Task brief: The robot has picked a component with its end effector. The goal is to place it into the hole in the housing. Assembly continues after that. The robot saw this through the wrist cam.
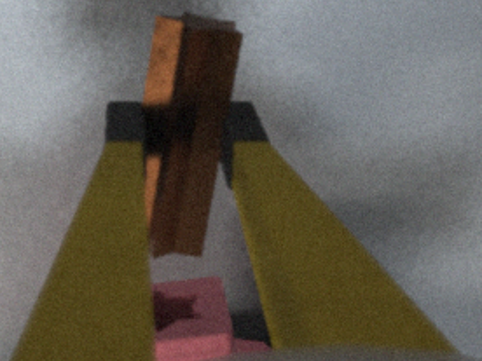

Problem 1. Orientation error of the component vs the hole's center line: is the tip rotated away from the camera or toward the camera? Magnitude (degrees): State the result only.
Toward, 1°
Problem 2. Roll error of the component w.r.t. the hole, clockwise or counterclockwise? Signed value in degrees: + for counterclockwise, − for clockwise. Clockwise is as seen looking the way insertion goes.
0
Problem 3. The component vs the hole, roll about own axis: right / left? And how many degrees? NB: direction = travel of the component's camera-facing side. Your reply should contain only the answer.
0°
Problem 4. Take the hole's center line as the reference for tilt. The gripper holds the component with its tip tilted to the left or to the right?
The tip is tilted to the left.
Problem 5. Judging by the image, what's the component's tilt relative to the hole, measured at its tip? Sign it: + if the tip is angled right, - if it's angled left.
-16°
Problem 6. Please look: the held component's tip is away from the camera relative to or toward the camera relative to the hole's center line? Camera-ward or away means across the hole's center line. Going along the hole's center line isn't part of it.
Toward
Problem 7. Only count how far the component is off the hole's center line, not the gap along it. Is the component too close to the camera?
Yes.
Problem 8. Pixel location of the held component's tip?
[164, 241]
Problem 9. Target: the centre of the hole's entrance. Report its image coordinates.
[169, 309]
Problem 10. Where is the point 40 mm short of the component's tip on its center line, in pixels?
[199, 41]
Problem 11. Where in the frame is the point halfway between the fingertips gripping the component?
[179, 124]
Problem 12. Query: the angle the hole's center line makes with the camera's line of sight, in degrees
59°
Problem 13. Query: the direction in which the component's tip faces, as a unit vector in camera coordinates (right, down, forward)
[-0.14, 0.94, 0.32]
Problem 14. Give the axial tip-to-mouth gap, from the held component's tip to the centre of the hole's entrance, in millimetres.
15.9 mm
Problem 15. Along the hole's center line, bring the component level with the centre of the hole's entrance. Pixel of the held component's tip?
[174, 312]
